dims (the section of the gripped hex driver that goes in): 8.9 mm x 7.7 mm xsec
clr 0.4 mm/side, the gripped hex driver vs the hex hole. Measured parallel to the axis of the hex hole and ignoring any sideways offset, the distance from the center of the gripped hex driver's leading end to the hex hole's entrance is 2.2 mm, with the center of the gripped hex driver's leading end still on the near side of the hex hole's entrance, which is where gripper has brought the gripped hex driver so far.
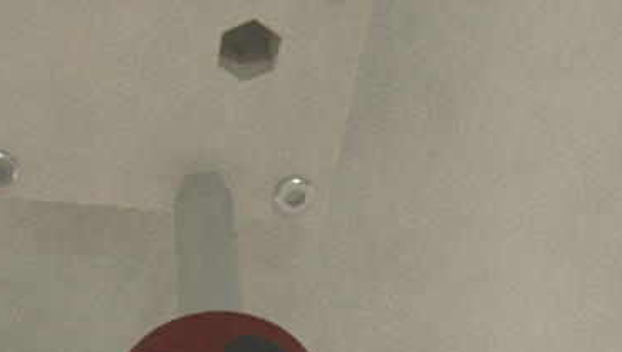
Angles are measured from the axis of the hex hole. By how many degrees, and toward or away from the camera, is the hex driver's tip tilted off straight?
5 degrees, away from the camera.
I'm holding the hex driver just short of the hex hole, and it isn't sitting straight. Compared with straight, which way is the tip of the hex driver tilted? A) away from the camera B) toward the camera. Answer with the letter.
A
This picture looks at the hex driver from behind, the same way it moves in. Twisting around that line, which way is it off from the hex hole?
Clockwise.
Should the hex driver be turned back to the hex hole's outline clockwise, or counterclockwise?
counterclockwise
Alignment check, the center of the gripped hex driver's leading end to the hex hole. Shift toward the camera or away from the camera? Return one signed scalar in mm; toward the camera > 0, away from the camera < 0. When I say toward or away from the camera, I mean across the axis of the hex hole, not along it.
20.9
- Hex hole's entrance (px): (249, 52)
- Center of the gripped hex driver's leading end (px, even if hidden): (202, 194)
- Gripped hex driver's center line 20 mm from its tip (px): (206, 254)
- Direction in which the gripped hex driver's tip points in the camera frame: [0.07, -0.56, 0.82]
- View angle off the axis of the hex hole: 24°
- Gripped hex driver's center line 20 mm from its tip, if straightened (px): (209, 264)
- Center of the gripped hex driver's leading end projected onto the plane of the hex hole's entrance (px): (202, 187)
